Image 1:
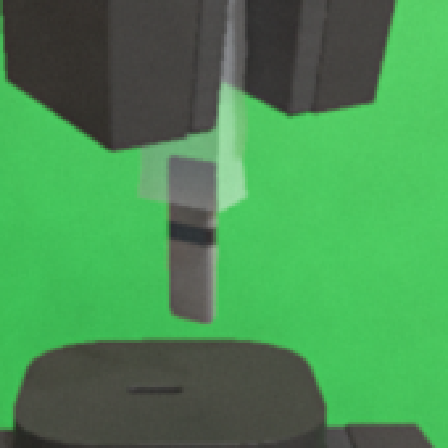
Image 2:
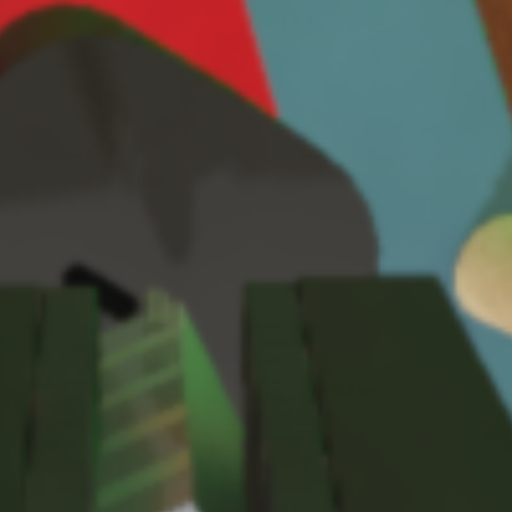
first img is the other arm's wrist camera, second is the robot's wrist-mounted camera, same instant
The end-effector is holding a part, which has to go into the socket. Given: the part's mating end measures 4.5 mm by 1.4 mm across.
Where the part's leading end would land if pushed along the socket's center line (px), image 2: (158, 302)
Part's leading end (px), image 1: (192, 317)
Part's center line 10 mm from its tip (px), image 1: (192, 206)
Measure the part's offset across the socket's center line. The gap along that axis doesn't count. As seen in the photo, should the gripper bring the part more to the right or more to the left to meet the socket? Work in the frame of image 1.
It should bring it more to the left.
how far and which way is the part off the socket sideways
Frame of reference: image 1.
3.2 mm right
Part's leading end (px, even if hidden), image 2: (167, 322)
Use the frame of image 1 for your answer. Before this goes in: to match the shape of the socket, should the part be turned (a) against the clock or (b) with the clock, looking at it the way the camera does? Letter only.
a
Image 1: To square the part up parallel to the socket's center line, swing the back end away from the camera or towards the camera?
Away
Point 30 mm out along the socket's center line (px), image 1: (151, 29)
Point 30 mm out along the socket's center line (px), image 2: (136, 410)
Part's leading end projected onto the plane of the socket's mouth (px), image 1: (192, 384)
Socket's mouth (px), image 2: (100, 292)
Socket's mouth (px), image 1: (154, 389)
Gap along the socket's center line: 6.0 mm
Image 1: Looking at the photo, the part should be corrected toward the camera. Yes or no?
Yes
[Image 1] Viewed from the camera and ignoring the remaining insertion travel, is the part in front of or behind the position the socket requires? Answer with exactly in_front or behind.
behind
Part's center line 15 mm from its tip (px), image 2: (171, 411)
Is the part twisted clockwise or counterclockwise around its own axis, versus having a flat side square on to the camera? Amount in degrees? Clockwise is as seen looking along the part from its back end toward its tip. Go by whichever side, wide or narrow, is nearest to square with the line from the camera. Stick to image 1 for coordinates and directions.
31° clockwise
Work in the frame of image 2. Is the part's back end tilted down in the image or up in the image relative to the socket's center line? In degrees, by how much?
6° down
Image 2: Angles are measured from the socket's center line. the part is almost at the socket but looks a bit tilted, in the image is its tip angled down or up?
its tip is angled up.
